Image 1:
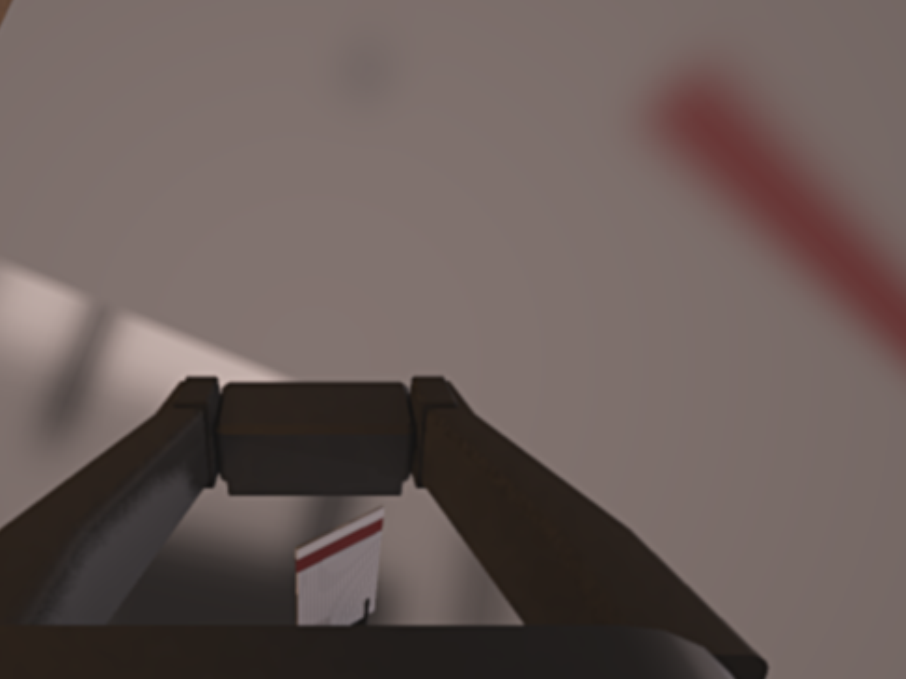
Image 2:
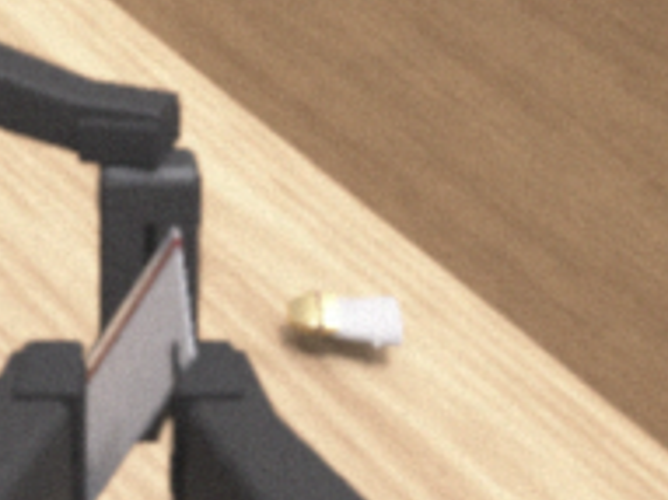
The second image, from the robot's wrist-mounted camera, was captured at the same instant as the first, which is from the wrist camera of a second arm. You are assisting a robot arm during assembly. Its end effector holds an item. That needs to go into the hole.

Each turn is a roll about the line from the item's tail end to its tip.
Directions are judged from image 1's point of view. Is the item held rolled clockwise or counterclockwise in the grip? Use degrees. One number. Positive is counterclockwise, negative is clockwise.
31
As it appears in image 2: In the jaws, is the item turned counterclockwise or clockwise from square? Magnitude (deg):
Clockwise, 31°
